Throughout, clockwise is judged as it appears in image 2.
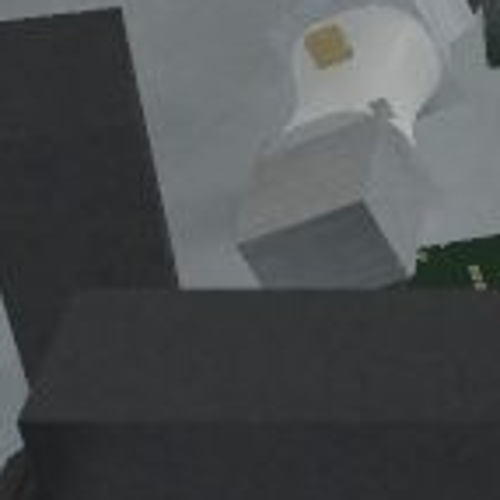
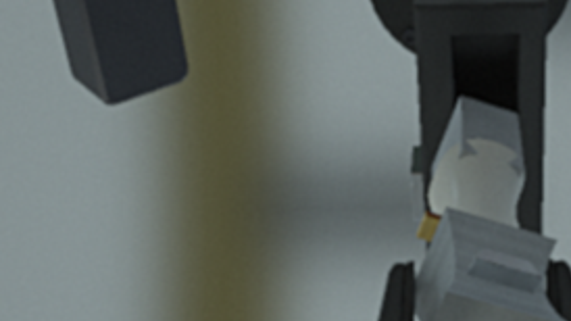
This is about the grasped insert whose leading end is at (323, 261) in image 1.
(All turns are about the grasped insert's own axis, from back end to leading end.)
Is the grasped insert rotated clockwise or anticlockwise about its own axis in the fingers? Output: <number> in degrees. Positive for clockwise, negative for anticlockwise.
21
